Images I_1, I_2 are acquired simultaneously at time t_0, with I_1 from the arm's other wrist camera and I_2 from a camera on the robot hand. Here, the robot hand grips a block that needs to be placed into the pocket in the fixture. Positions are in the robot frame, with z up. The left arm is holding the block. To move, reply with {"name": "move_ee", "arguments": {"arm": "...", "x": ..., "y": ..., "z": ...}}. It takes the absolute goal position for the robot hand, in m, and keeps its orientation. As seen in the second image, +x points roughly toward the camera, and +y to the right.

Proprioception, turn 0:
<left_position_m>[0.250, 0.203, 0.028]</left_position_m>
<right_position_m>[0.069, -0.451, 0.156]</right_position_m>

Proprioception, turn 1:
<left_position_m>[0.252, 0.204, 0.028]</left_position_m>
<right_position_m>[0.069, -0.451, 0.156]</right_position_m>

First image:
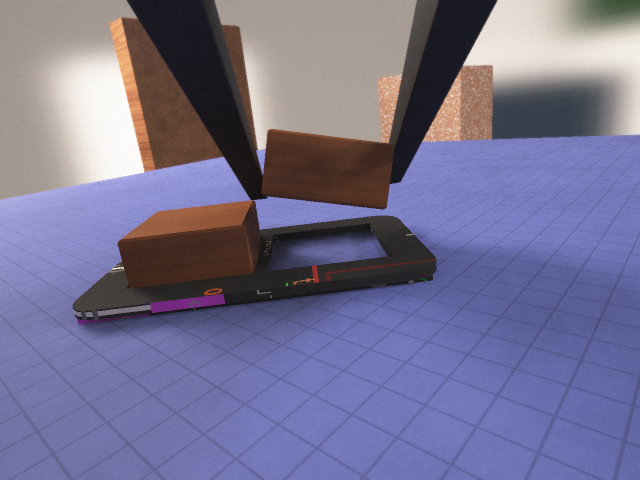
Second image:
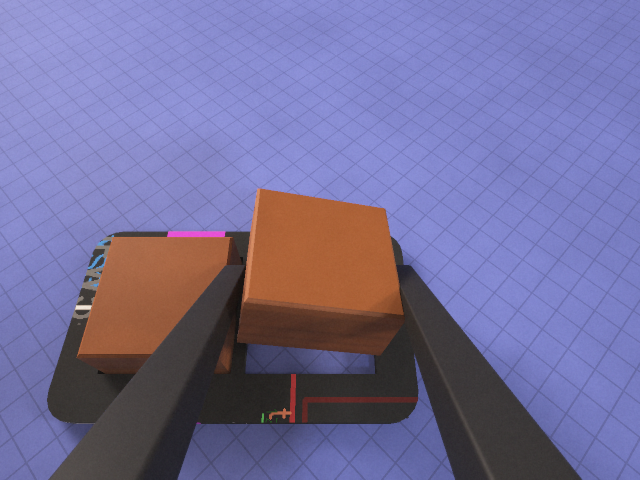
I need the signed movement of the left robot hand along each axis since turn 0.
[0.002, 0.001, 0.000]
